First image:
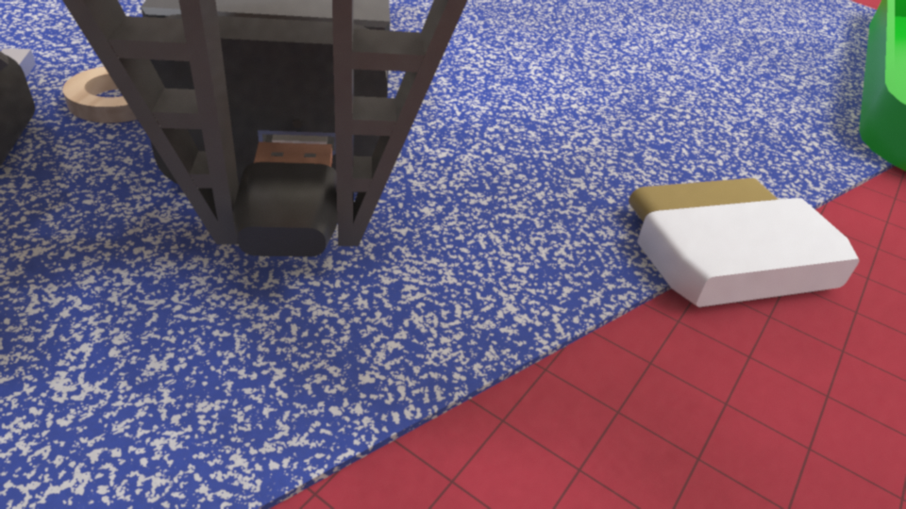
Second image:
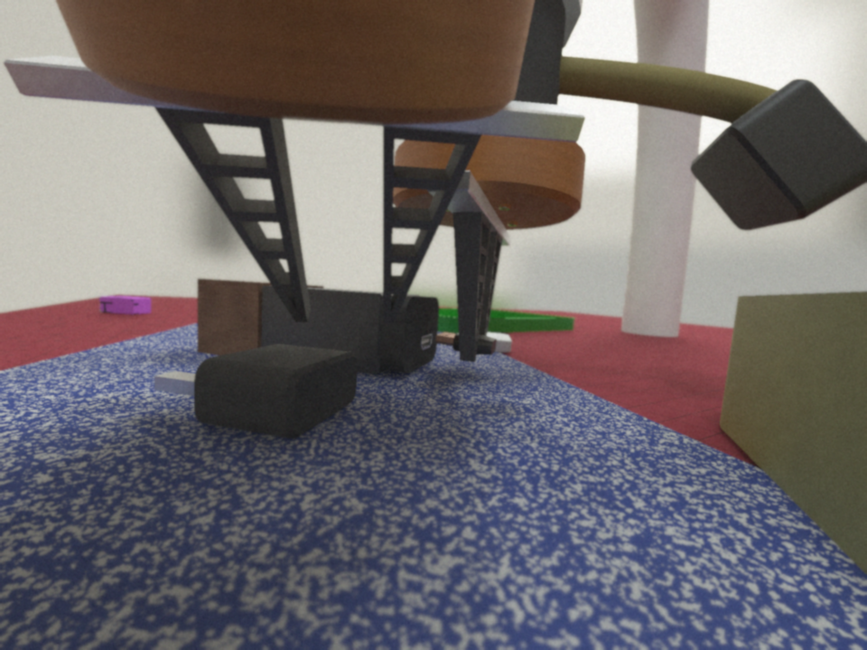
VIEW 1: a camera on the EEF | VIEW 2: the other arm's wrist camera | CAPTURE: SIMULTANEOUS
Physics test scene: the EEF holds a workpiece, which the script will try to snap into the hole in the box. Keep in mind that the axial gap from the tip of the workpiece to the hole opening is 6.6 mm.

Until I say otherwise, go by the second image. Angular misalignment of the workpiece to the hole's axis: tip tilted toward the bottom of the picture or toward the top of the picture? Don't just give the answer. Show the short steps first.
Tip at [439, 338]
20 mm back along its center line: [479, 344]
If it were straight, that would be at [479, 342]
The difference has a component of 2.2 px toward the bottom of the picture
At about 2.1 px/mm, that's 2.2 / 2.1 = 1.0 mm
Its back end leans asin(1.0 / 20) = 3° that way, so its tip points toward the top of the picture
Answer: up
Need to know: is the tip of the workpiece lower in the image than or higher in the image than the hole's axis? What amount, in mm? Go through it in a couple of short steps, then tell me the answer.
Tip at [439, 338], hole at [426, 341]
Gap along the axis ≈ 6.6 mm
Pushed straight in, it lands at [427, 336]
Its miss has a component of 5.1 px toward the top of the picture
Scale that way ≈ 2.0 px/mm
Offset = 5.1 / 2.0 = 2.6 mm
Answer: higher, 2.6 mm
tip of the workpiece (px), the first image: [296, 151]
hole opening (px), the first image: [299, 145]
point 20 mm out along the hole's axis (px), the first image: [290, 201]
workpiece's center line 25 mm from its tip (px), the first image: [283, 234]
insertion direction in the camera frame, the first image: [-0.09, -0.64, 0.77]
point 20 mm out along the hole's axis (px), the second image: [465, 346]
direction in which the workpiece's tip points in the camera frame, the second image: [-0.94, -0.14, 0.30]
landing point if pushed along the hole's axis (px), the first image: [299, 135]
